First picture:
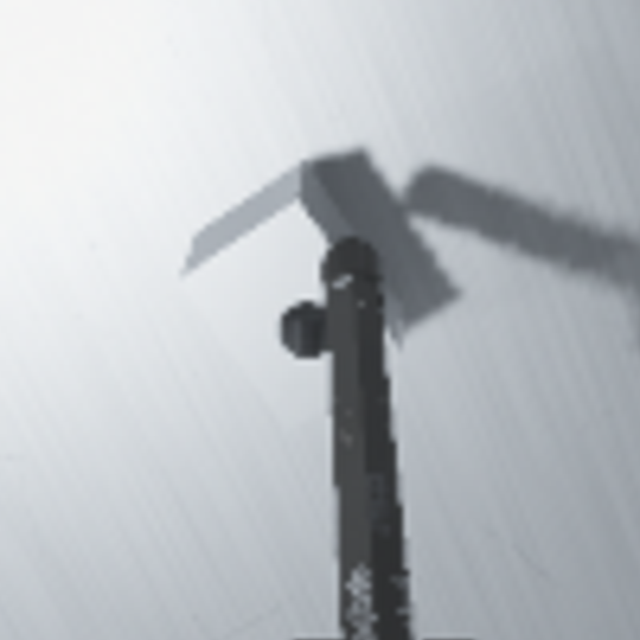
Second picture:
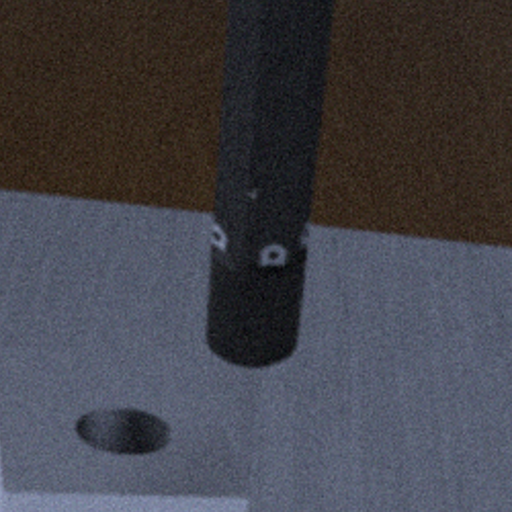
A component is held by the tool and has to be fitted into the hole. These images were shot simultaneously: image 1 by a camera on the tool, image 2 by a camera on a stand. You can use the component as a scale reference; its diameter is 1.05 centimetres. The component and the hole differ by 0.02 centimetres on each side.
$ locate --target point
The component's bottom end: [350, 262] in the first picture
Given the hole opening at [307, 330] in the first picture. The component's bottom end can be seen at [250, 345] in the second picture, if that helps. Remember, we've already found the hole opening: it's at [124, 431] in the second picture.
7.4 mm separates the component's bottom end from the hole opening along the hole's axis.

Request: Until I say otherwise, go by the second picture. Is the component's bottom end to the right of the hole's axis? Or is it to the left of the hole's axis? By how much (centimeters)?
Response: right, 1.30 cm
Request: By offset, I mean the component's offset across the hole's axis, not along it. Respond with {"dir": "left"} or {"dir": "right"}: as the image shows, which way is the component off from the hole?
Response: {"dir": "right"}
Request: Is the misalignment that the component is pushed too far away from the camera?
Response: Yes
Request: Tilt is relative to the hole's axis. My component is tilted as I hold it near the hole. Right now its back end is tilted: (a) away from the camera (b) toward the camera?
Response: b
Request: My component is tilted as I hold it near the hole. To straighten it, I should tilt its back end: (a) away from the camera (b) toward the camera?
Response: a
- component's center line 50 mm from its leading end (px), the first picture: [361, 414]
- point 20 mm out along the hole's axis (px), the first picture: [304, 365]
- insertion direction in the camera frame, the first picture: [-0.01, -0.46, 0.89]
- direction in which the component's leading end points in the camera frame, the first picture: [-0.05, -0.64, 0.77]
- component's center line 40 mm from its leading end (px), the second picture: [280, 18]
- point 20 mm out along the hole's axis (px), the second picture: [140, 263]
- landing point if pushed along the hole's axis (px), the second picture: [242, 403]
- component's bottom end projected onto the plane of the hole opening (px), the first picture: [351, 251]
